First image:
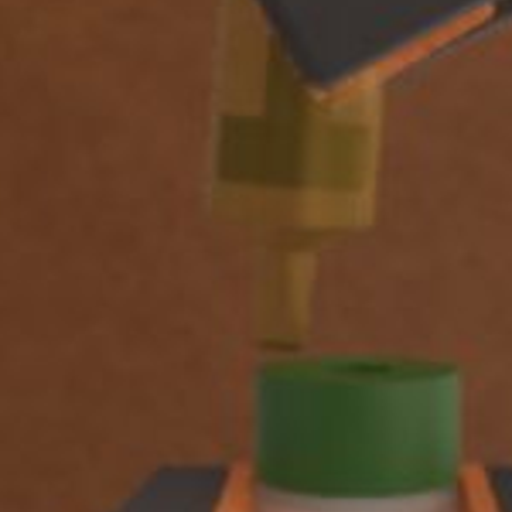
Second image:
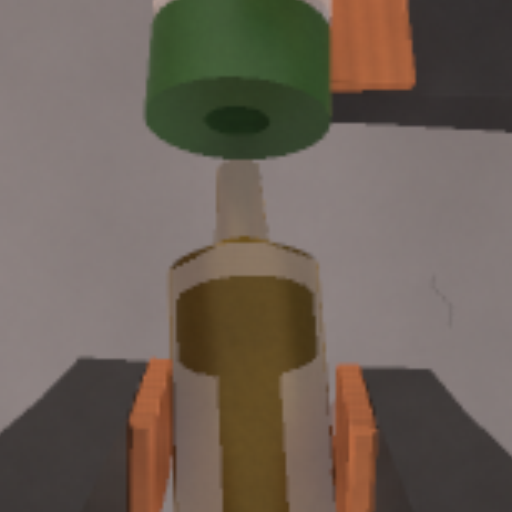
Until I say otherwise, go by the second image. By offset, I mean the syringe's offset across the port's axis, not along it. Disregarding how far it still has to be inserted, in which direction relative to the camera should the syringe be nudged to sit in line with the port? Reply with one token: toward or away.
toward
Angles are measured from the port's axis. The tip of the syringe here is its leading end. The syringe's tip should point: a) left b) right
b
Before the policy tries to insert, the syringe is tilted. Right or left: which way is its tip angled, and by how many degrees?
Left, 5 degrees
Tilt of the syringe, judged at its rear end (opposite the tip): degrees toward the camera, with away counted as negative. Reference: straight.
5°
